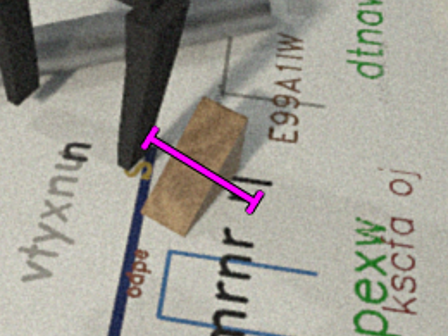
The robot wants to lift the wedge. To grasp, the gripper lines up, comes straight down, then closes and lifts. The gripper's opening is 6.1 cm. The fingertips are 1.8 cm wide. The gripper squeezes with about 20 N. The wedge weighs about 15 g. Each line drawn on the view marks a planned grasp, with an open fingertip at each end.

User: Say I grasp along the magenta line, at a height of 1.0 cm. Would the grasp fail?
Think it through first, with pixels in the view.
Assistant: Open fingertips: (149, 137) and (254, 202)
Way in: clear.
The fingers overlap it by 2.4 cm from their tips.
Width at the pads: 2.4 cm
Once gripped, the pads press on it head-on.
Weight: about 15 g
Center of mass: (201, 165), 0.1 cm horizontally from the middle of where it's gripped
The pads can hold that.
Answer: No
